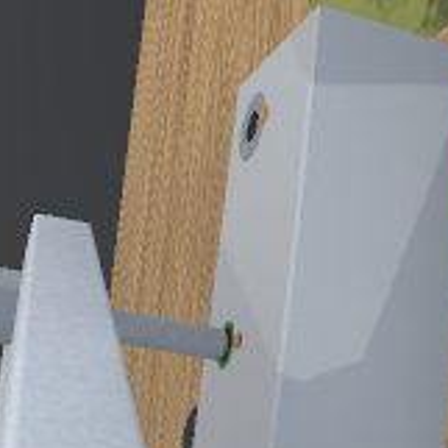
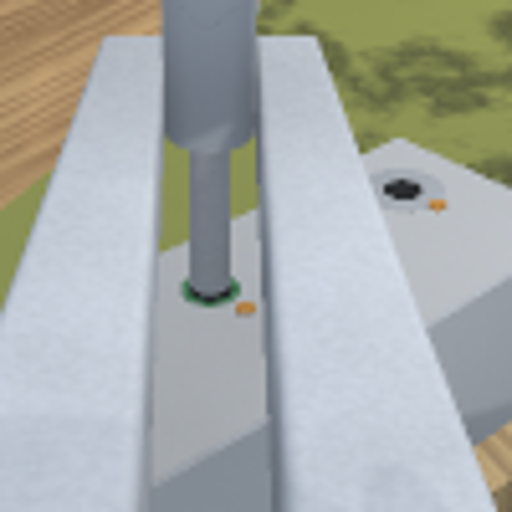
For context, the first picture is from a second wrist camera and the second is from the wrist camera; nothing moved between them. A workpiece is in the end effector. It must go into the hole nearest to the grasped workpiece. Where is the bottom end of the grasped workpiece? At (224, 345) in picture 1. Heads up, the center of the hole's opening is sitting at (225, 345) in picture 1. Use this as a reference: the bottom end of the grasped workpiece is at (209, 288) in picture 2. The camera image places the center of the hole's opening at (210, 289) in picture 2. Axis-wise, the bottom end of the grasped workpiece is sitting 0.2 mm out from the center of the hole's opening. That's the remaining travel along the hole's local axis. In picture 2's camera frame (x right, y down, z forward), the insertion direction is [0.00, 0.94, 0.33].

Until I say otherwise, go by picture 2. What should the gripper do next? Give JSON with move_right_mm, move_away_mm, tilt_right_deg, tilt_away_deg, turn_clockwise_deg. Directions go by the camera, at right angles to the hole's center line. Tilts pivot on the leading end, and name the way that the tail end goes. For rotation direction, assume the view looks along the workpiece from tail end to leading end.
{"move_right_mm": 0.1, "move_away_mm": -0.1, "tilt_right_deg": 0, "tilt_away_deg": 0, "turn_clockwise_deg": 0}
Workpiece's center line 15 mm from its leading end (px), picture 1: (104, 324)
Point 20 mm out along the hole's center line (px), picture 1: (65, 317)
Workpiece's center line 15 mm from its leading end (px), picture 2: (209, 157)
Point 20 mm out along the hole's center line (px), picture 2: (210, 113)
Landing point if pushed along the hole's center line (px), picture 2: (209, 289)
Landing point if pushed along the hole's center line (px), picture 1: (225, 345)
